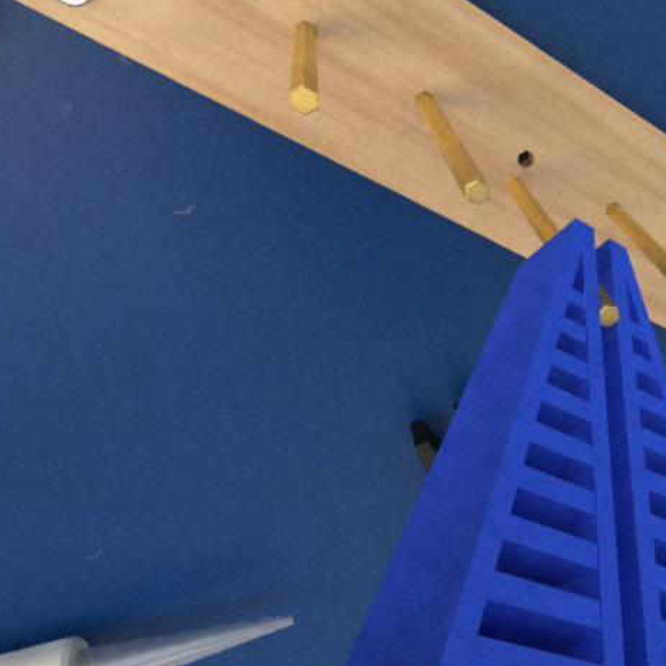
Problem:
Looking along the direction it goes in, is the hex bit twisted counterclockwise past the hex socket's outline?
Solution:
Yes.
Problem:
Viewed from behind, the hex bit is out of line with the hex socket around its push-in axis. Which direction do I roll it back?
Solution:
Clockwise
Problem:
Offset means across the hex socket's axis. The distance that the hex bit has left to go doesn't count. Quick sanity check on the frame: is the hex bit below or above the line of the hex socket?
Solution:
Below
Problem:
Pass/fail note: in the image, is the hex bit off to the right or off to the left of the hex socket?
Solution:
Off to the left
